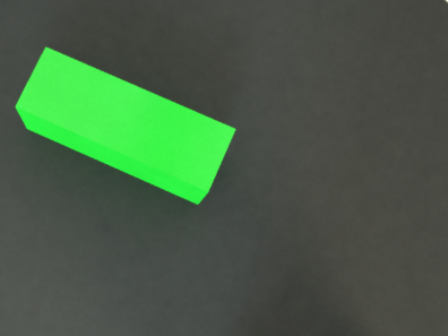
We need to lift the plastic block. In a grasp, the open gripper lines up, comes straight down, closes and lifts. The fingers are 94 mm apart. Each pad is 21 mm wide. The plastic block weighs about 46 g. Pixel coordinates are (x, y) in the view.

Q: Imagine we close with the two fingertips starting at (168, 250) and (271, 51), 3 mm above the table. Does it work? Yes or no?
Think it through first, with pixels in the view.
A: Way in: clear.
The fingers overlap it by 23 mm from their tips.
Width at the pads: 28 mm
Once gripped, the pads press on it about 5° from head-on.
Weight: about 46 g
Center of mass: (124, 128), 35 mm horizontally from the middle of where it's gripped
The pads can hold that.
Answer: Yes
